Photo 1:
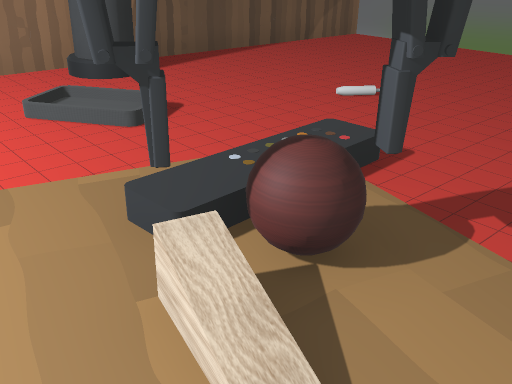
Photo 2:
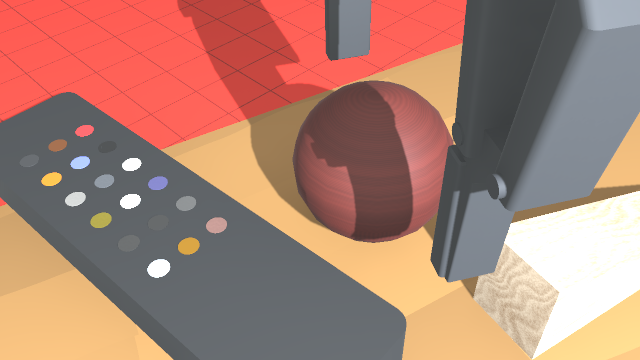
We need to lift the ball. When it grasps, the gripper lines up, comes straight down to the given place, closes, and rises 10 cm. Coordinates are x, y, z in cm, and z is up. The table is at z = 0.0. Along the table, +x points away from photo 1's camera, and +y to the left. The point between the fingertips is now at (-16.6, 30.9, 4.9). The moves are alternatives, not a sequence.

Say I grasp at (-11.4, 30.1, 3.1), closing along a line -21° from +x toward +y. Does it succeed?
No.

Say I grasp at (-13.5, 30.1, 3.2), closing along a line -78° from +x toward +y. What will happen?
It slips out as the fingers close.

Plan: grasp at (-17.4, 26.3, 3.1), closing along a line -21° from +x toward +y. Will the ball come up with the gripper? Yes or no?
No

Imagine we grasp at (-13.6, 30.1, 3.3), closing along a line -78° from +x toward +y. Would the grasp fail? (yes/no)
yes

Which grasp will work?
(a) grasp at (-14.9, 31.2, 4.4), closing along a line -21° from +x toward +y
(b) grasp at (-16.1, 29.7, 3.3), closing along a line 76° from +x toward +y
(b)

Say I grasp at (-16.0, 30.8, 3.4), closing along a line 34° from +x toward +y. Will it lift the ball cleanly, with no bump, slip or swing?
Yes.
